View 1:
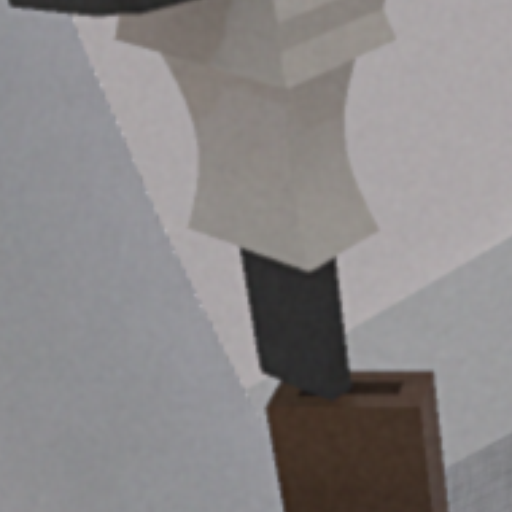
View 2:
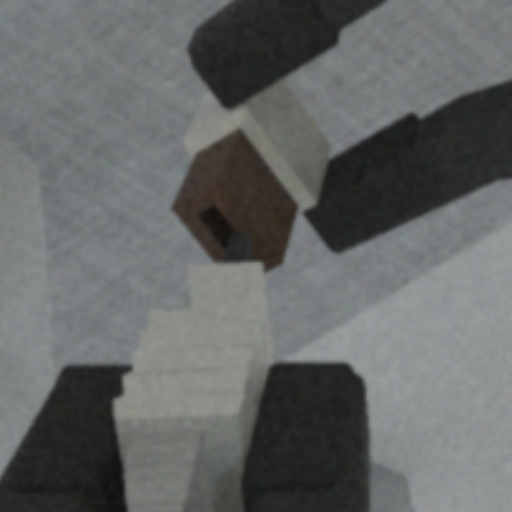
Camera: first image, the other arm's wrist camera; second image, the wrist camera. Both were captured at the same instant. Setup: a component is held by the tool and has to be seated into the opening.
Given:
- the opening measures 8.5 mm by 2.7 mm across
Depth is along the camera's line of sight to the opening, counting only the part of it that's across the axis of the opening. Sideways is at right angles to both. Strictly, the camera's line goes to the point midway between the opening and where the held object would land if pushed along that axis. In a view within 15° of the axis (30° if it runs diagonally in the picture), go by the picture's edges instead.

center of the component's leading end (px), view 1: [305, 381]
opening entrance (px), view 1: [351, 388]
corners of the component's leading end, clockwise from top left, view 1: [262, 373], [280, 362], [349, 389], [332, 401]
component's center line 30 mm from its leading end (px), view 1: [253, 19]
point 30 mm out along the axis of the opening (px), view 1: [298, 14]
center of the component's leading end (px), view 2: [244, 263]
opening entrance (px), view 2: [227, 236]
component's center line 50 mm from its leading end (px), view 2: [184, 501]
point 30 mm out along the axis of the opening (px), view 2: [174, 381]
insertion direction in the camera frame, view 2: [0.05, -0.54, 0.84]
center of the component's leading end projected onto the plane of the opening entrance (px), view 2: [245, 260]
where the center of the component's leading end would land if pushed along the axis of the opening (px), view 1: [306, 388]

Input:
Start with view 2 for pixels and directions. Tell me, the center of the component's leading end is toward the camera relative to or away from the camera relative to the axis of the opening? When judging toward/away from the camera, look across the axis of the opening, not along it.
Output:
away

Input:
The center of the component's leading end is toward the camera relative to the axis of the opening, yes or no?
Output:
no

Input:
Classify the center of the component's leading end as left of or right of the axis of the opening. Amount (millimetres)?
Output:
right, 3 mm

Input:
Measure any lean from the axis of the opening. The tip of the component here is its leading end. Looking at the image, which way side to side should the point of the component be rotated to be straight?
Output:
Right

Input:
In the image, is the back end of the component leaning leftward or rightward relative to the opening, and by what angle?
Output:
Rightward, 2°

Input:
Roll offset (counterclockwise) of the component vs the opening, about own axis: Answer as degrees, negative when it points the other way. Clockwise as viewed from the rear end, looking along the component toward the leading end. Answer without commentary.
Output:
-30

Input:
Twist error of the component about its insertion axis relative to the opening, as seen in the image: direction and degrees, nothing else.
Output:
clockwise 30°

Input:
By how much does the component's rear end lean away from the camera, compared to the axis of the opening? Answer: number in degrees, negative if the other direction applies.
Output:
-7
